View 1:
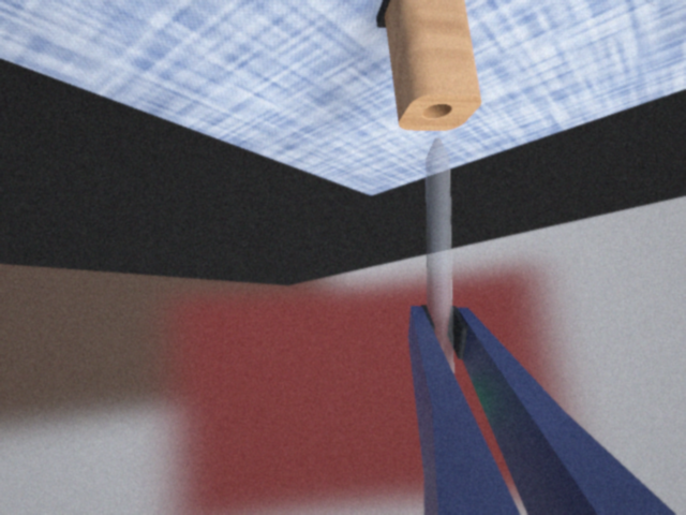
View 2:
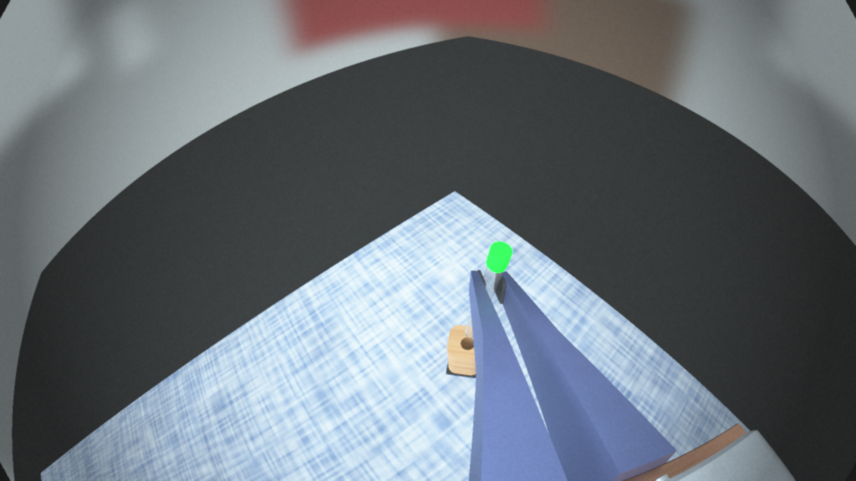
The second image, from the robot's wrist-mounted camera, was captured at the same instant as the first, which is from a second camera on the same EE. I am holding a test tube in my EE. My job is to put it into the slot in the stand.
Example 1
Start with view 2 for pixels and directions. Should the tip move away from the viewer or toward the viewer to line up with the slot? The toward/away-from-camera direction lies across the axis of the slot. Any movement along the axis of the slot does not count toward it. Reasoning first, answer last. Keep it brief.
View 2: tip at [469, 336], slot at [467, 343]
View 1: tip at [437, 139], slot at [437, 112]
Let g be the gap along the axis, d the offset away from view 2's camera, and s the offset to the right in view 2
s ≈ 0.8 mm
In view 2 it looks 5.0 mm out along the axis: 0.37 g + 0.93 d = 5.0
In view 1 it looks 9.6 mm out along the axis: 0.89 g + 0.42 d - 0.19 s = 9.6
Solving: g = 10.4 mm, d = 1.3 mm
=> toward
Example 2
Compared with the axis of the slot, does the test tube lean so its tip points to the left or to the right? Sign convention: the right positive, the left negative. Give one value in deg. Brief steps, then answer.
Tip at [469, 336]
50 mm back along its center line: [482, 303]
If it were straight, that would be at [472, 303]
The difference has a component of 10.2 px to the right
At about 1.71 px/mm, that's 10.2 / 1.71 = 6.0 mm
Its back end leans asin(6.0 / 50) = 7° that way, so its tip points to the left
=> -7
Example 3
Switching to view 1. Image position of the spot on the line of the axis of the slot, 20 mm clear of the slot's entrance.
[444, 161]
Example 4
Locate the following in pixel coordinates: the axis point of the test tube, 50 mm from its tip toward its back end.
[439, 270]
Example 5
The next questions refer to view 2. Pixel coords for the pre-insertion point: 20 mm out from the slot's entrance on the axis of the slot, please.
[468, 332]
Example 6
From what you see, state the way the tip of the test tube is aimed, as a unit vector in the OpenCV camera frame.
[-0.04, 0.66, 0.75]
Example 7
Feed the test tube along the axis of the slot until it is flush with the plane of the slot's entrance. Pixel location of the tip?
[469, 341]
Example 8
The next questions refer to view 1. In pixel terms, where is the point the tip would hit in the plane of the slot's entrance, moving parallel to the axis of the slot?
[433, 113]
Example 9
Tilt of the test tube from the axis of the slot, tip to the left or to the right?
right
